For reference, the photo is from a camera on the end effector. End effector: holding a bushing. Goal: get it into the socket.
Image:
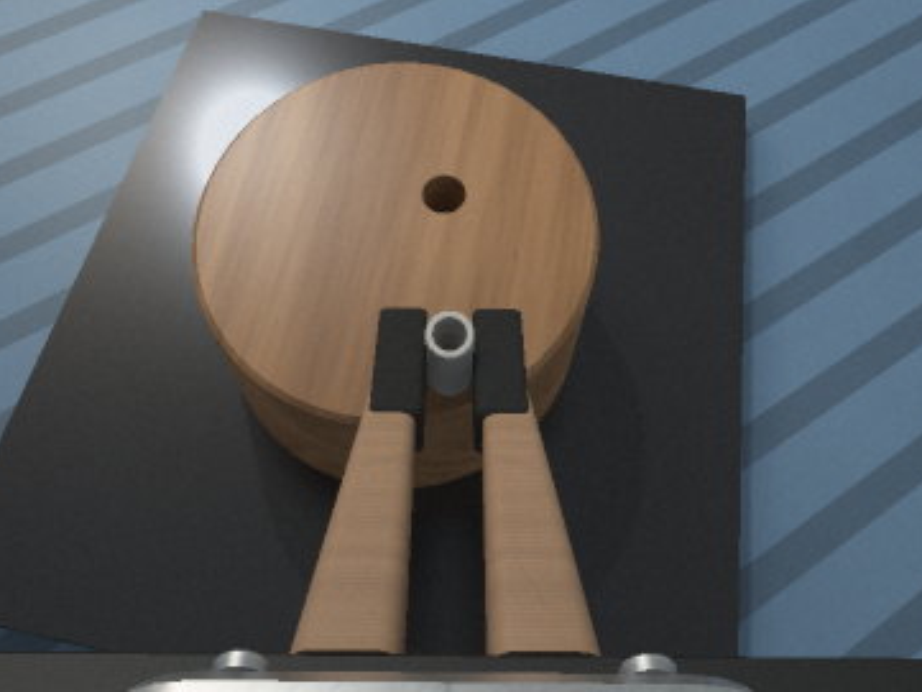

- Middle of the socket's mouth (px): [444, 194]
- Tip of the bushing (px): [449, 373]
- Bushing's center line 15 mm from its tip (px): [449, 336]
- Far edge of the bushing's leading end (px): [449, 352]
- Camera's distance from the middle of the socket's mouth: 15.0 cm
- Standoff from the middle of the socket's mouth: 0.3 mm
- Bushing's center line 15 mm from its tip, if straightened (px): [450, 331]
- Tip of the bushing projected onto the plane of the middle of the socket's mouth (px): [449, 374]
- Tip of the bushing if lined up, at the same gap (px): [444, 193]
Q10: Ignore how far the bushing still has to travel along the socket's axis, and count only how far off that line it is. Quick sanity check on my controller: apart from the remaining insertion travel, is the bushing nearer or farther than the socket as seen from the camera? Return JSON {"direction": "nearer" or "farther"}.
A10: {"direction": "nearer"}
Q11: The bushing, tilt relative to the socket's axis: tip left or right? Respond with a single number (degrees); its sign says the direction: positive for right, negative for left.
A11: 0.2
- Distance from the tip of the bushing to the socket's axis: 28.8 mm
